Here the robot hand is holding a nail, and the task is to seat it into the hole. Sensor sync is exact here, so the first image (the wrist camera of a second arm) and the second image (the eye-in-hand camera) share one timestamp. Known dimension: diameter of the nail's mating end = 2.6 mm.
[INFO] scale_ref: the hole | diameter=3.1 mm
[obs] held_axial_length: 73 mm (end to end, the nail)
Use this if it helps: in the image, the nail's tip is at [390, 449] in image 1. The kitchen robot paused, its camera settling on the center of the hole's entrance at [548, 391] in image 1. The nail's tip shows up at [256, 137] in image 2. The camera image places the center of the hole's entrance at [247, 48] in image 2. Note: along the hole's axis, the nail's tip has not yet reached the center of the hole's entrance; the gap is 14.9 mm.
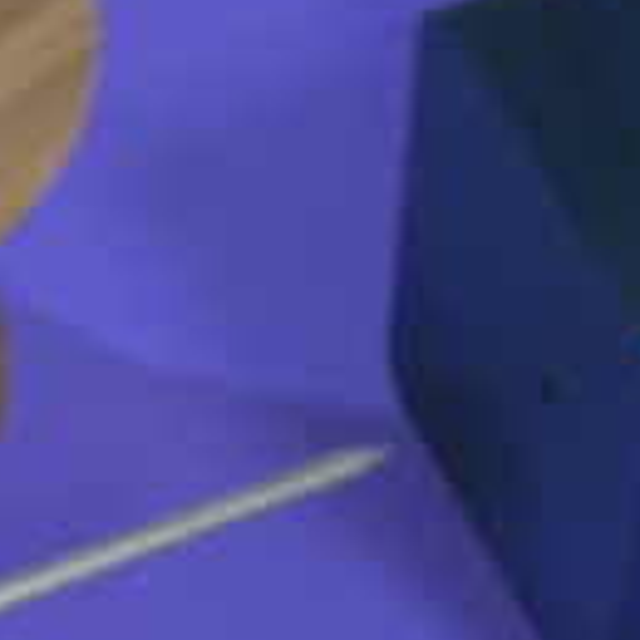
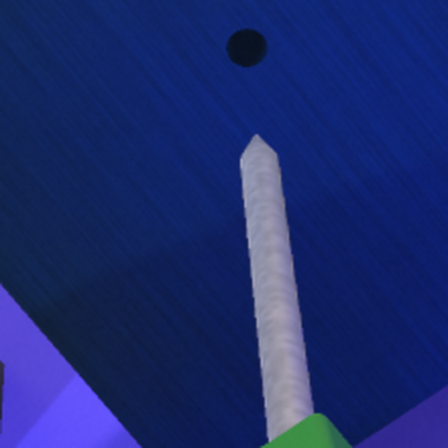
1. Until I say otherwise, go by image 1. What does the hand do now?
It's lined up and straight, so push it straight in.
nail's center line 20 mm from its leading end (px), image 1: [173, 531]
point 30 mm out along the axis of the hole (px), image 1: [228, 515]
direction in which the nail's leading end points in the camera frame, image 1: [0.90, -0.37, 0.23]
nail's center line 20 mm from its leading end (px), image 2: [273, 281]
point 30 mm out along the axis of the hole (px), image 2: [275, 245]
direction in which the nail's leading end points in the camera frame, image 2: [0.01, -0.24, 0.97]
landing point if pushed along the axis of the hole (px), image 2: [244, 48]
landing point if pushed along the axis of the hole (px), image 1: [547, 388]
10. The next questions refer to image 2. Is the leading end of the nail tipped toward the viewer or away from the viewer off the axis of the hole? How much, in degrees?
away, 1°
